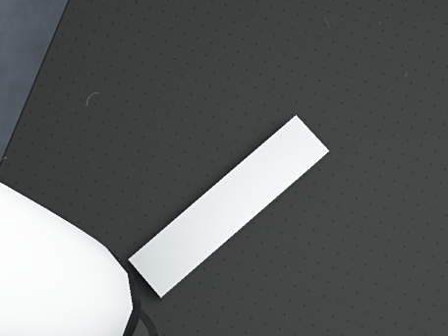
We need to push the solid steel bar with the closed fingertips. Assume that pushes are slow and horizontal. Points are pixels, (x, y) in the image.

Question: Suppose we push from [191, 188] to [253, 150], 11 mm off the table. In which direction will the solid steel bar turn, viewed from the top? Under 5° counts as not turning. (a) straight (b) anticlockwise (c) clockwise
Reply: a
